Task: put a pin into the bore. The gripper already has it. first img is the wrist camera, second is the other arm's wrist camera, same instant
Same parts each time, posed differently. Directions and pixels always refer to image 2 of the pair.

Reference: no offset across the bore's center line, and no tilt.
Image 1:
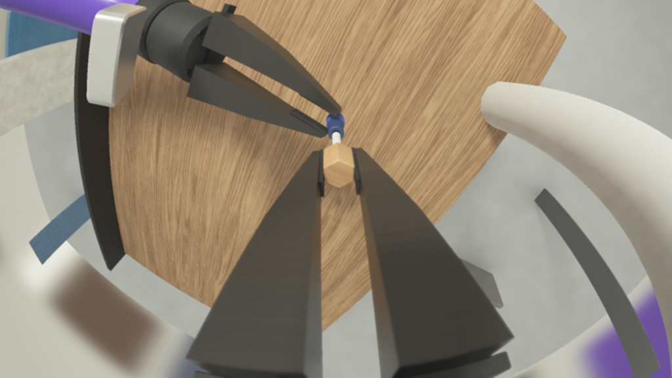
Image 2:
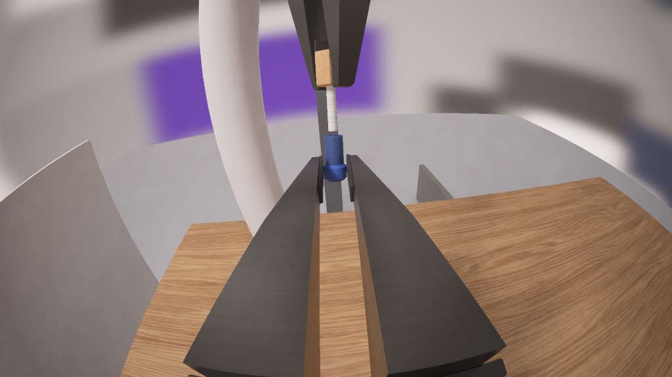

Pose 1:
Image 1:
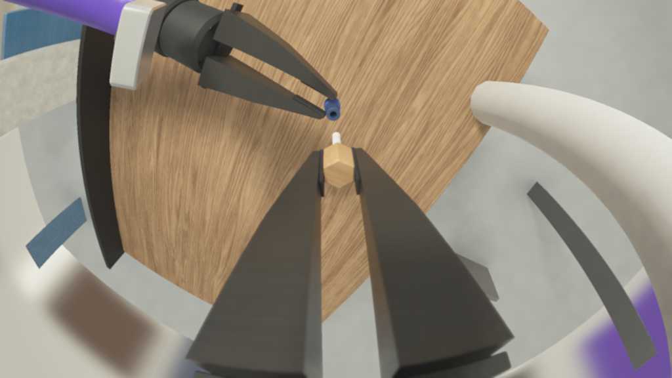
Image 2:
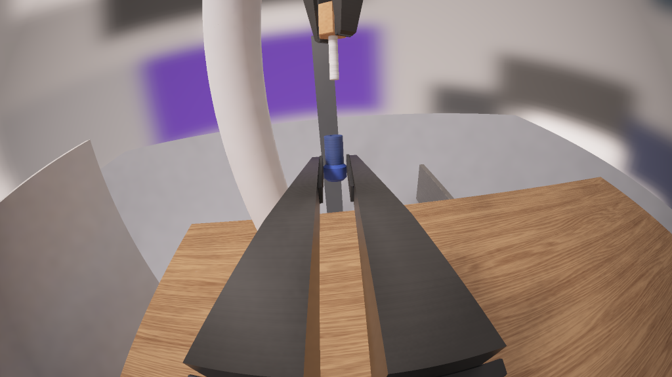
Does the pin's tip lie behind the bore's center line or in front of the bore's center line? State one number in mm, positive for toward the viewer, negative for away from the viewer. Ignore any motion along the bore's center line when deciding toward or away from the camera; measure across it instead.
-2

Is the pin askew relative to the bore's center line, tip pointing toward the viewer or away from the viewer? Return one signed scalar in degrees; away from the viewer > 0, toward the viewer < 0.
1

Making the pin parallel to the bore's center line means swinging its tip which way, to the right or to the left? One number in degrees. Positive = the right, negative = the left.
1

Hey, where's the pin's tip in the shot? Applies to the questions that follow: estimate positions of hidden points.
(334, 79)
